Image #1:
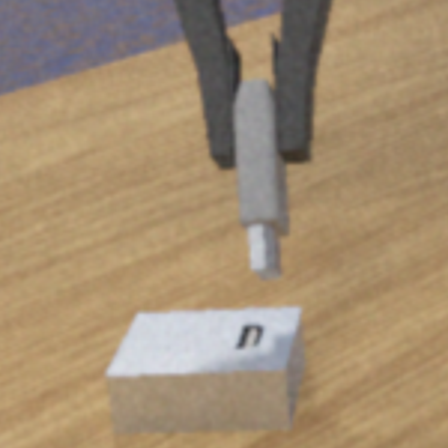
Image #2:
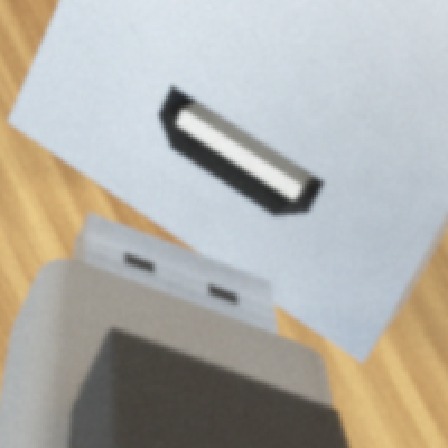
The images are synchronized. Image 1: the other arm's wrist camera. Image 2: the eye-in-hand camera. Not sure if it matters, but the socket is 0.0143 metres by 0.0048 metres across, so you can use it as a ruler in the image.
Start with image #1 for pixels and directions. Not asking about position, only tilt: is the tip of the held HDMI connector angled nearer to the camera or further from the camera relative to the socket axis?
nearer

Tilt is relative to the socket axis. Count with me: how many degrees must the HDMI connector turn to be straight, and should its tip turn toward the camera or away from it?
27 degrees, away from the camera.

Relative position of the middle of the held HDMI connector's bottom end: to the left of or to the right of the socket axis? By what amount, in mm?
right, 4.5 mm

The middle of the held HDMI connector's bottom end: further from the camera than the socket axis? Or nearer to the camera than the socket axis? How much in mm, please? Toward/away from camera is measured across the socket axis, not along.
further, 1.4 mm

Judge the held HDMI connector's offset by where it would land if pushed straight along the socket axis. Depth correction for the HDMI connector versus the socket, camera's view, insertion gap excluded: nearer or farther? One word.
nearer

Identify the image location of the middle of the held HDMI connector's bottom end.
(267, 274)

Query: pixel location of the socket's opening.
(250, 336)

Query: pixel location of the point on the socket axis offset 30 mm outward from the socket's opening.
(237, 193)

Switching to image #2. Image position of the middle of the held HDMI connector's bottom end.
(167, 270)

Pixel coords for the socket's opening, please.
(234, 157)

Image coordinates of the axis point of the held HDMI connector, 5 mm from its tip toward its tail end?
(168, 311)

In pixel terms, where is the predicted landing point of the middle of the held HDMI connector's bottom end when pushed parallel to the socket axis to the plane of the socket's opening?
(233, 214)

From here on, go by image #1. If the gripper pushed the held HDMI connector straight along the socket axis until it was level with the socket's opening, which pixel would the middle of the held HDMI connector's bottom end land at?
(272, 331)

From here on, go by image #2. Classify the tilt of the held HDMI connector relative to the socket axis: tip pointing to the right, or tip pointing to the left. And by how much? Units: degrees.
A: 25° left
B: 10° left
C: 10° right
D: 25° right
A

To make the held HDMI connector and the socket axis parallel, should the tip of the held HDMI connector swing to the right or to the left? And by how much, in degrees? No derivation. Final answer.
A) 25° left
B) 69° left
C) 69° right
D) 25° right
D
